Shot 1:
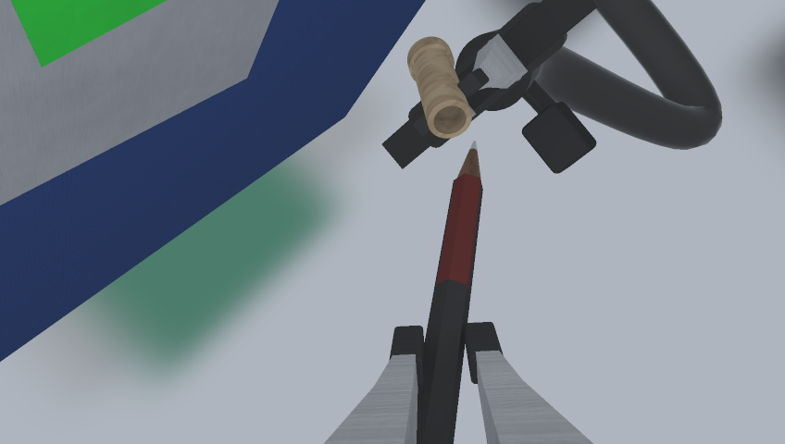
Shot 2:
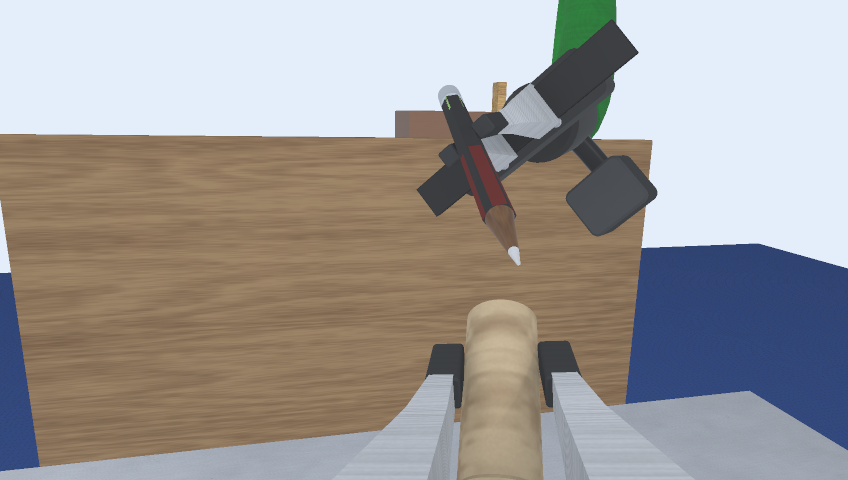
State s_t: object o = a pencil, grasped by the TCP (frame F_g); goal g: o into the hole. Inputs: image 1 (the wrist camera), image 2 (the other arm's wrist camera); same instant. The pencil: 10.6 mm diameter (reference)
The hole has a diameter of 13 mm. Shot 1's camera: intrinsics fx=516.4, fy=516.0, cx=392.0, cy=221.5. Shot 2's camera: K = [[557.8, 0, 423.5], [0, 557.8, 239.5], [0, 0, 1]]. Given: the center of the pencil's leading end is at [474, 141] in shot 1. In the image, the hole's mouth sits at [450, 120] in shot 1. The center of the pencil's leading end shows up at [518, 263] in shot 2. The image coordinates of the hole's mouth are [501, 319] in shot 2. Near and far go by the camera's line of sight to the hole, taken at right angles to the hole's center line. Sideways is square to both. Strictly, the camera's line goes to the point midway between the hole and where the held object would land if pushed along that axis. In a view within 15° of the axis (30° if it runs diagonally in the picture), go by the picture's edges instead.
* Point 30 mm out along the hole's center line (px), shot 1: [465, 167]
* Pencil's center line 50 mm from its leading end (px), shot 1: [460, 239]
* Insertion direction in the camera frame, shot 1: [-0.11, -0.70, 0.71]
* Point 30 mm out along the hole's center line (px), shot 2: [502, 237]
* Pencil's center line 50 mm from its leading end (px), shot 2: [484, 180]
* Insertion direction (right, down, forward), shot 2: [-0.11, 0.71, -0.69]
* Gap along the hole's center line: 15 mm
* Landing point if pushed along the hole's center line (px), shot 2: [519, 309]
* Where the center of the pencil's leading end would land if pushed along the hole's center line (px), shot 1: [466, 119]
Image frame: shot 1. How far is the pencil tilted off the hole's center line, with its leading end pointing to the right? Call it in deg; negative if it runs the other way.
16.8
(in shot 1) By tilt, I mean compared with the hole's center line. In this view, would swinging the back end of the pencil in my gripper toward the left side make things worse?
Yes
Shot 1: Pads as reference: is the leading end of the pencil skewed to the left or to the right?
Right
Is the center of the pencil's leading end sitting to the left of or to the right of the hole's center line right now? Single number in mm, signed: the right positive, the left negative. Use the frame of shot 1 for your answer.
6
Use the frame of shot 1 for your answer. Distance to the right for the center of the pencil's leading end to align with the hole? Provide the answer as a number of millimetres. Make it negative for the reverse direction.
-6
